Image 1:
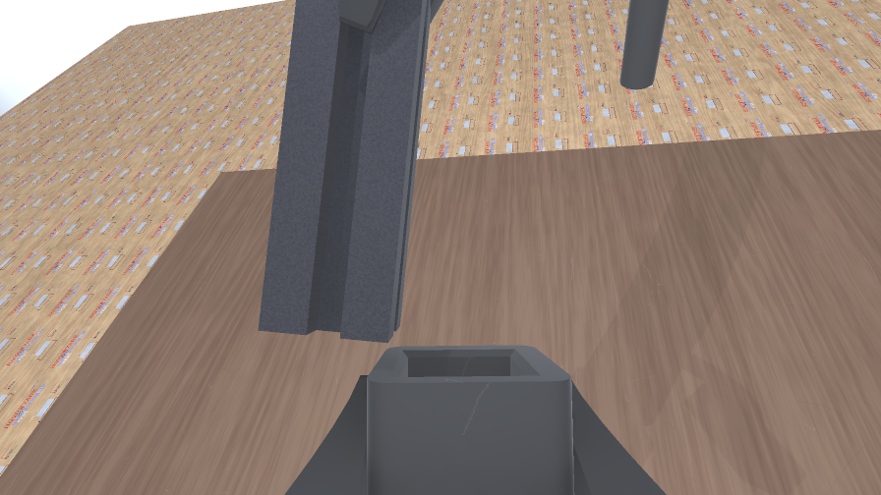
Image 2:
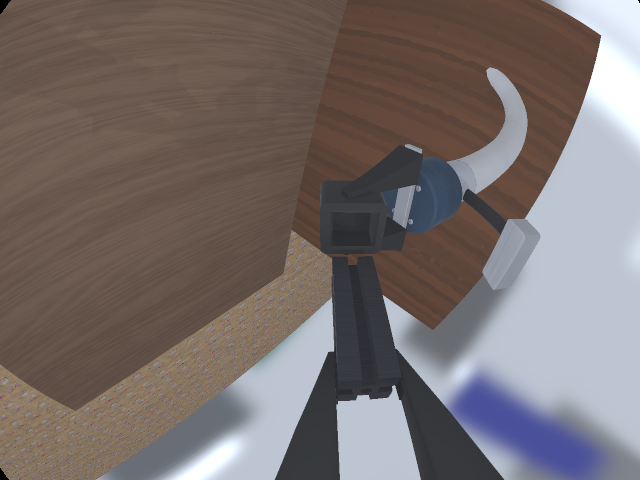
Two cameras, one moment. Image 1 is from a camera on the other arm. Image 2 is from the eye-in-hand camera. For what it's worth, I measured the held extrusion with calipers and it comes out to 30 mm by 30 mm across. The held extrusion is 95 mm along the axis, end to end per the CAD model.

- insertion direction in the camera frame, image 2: [0.00, -0.64, 0.77]
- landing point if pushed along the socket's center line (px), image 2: (350, 263)
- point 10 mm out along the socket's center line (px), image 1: (460, 322)
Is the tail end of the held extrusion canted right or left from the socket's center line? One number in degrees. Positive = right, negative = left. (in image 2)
1.5
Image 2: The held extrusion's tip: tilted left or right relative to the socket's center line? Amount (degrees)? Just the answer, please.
left, 1.5°
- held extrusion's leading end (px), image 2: (351, 271)
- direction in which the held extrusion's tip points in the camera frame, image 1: [-0.09, 0.99, -0.05]
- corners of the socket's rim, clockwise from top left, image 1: (407, 351), (510, 350), (531, 373), (397, 375)
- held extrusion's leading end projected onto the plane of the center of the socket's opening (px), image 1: (338, 362)
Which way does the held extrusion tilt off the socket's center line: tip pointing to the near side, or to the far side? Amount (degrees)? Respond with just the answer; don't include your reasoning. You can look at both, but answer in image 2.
far side, 5.8°
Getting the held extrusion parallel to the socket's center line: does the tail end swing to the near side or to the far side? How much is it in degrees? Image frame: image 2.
far side, 5.8°
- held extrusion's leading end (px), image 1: (338, 328)
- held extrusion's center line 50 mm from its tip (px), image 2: (358, 323)
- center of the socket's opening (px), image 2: (354, 231)
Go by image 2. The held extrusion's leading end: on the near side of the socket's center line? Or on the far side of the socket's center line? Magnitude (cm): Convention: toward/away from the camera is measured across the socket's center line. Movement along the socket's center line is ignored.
far side, 3.18 cm
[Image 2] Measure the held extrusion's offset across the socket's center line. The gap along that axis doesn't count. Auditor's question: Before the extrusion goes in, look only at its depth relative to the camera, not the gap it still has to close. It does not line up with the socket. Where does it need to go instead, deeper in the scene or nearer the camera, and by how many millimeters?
Nearer the camera, 31.8 mm
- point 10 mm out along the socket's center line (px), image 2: (355, 240)
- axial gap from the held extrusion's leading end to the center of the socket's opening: 0.89 cm
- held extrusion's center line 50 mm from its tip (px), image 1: (357, 141)
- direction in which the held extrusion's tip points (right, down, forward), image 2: [-0.01, -0.56, 0.83]
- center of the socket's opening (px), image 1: (461, 361)
